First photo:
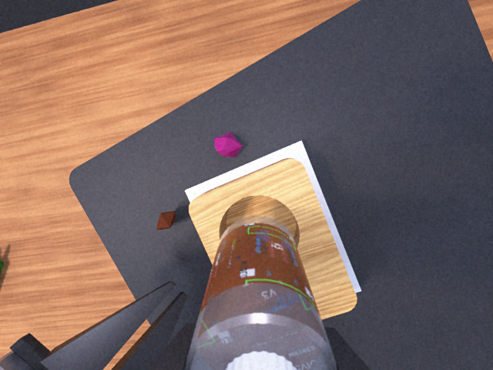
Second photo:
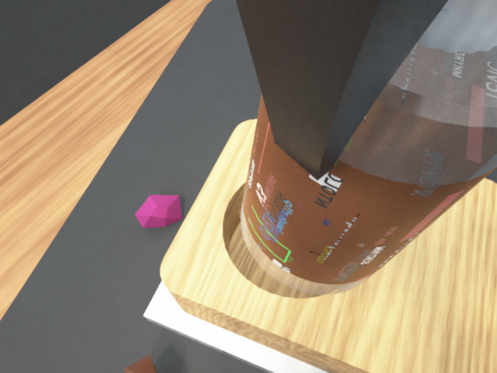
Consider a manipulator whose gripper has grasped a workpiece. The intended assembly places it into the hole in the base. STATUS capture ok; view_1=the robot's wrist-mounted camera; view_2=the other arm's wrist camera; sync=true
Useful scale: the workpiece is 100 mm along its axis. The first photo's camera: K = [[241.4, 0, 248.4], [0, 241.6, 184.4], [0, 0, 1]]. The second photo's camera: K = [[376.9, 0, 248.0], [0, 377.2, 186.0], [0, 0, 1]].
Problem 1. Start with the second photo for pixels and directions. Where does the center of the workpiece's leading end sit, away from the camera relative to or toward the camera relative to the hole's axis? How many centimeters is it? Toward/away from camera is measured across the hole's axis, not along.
0.44 cm toward
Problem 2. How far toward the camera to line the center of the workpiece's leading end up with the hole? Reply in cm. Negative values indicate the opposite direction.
-0.44
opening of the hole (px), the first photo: (258, 234)
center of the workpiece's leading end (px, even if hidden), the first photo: (257, 251)
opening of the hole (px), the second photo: (295, 224)
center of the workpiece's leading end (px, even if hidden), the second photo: (312, 223)
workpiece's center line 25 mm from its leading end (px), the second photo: (331, 188)
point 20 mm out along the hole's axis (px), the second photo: (298, 199)
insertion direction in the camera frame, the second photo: [0.05, 0.55, 0.83]
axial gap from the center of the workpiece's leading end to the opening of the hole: 1.17 cm
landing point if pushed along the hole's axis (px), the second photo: (309, 237)
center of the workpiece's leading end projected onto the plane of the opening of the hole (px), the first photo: (258, 244)
